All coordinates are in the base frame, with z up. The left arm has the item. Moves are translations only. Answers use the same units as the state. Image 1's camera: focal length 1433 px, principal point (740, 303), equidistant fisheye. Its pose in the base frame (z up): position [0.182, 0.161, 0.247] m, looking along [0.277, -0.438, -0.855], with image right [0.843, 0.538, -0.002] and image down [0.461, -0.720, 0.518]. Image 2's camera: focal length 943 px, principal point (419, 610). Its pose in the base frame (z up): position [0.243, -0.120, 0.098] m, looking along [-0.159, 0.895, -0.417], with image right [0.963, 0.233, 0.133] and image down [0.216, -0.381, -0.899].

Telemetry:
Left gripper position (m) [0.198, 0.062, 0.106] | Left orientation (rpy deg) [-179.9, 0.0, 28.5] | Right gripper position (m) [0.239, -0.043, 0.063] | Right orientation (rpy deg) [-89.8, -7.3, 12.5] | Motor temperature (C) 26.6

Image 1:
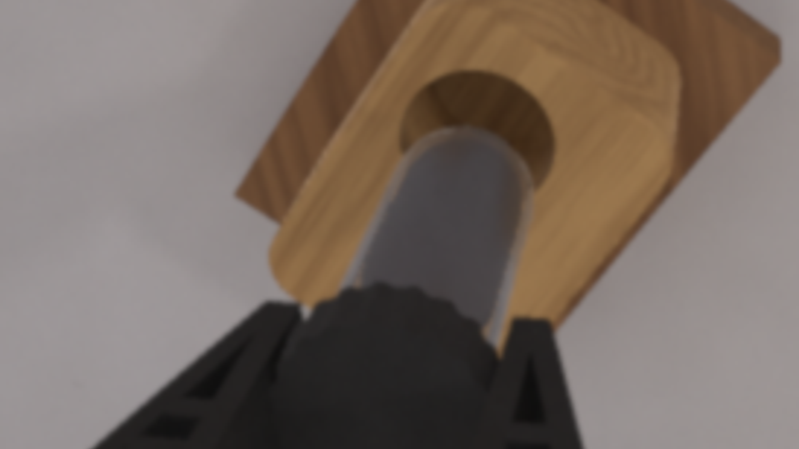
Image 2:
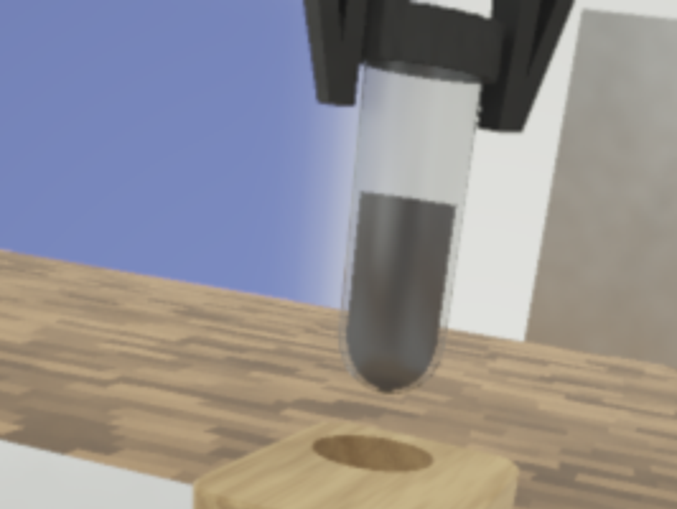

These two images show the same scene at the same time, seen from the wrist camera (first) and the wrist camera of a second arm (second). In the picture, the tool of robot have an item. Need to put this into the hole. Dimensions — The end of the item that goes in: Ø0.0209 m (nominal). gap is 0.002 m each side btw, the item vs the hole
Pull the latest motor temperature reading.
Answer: 26.6 C

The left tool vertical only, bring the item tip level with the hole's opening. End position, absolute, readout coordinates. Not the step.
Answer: [0.198, 0.062, 0.094]

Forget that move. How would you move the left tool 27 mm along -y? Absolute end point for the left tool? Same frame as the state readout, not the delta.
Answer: [0.198, 0.035, 0.106]
